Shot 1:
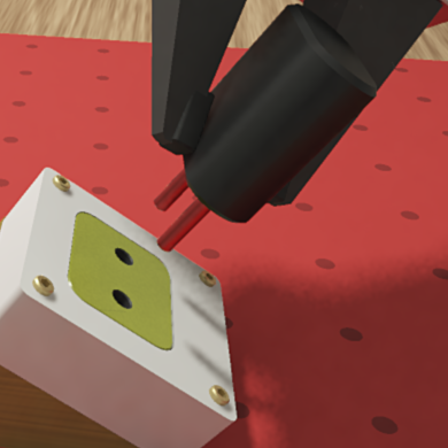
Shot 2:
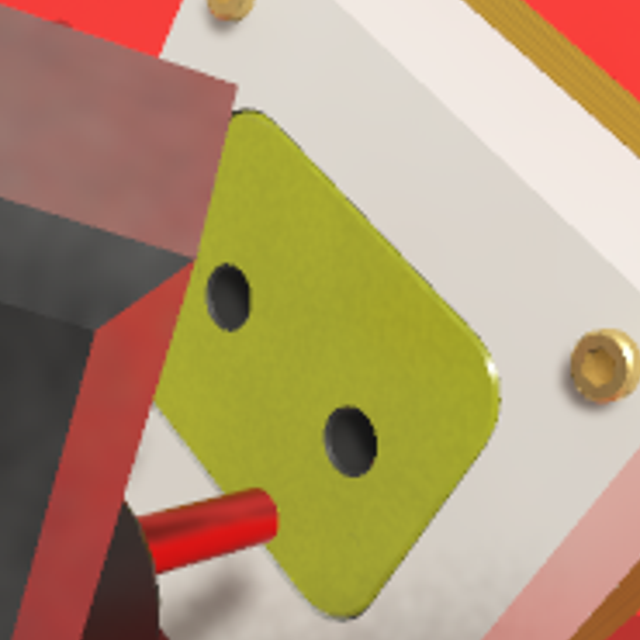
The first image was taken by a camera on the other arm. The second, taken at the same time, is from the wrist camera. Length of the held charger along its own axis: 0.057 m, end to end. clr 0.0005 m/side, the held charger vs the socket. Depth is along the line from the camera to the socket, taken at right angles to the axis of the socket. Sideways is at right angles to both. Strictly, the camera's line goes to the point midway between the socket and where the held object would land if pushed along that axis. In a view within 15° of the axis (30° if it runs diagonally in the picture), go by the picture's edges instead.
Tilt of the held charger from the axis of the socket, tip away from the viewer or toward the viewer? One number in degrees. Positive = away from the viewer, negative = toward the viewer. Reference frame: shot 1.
-1
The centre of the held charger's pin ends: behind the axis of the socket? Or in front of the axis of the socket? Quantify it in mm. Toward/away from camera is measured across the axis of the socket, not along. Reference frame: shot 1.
behind, 5.0 mm
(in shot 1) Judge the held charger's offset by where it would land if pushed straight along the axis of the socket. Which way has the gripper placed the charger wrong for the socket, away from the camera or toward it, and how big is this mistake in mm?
Away from the camera, 5.0 mm.
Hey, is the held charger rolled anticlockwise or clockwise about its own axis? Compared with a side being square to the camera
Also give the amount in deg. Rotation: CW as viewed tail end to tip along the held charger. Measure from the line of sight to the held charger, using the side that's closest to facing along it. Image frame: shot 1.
anticlockwise, 23°
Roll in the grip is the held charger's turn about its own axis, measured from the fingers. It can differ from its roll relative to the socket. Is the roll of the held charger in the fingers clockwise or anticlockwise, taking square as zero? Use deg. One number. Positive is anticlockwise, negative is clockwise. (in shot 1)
-10
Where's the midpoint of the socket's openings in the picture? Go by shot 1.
(123, 277)
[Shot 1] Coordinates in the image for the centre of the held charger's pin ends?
(160, 226)
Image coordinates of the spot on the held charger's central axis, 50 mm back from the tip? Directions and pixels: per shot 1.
(308, 70)
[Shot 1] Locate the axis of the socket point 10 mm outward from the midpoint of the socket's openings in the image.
(148, 251)
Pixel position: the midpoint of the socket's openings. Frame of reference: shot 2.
(287, 367)
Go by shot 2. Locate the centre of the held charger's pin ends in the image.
(192, 430)
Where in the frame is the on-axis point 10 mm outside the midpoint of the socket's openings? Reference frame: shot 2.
(202, 378)
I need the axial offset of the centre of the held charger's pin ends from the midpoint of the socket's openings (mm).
15.0 mm
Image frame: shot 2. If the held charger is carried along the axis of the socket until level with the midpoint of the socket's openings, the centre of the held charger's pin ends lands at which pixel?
(322, 408)
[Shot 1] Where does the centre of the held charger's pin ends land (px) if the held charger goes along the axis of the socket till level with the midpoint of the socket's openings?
(123, 265)
